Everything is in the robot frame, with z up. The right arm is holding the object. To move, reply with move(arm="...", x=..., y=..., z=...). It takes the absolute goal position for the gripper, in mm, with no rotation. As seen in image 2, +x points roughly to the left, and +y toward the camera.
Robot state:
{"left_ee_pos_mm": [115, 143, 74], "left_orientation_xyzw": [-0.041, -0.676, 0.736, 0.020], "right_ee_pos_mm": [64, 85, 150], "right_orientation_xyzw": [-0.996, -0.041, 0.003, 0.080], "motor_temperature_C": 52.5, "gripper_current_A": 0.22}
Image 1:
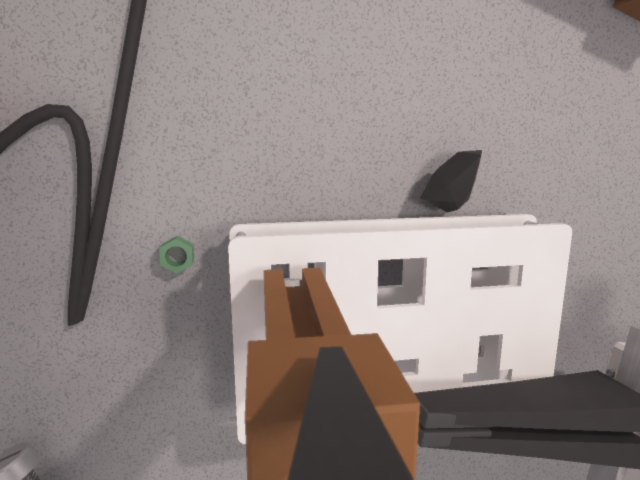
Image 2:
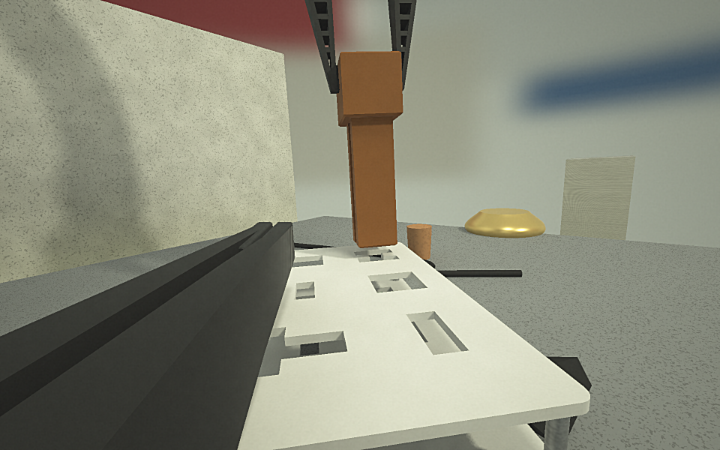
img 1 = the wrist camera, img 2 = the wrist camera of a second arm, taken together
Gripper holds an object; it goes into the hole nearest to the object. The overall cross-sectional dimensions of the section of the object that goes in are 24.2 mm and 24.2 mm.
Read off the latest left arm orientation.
[-0.041, -0.676, 0.736, 0.020]
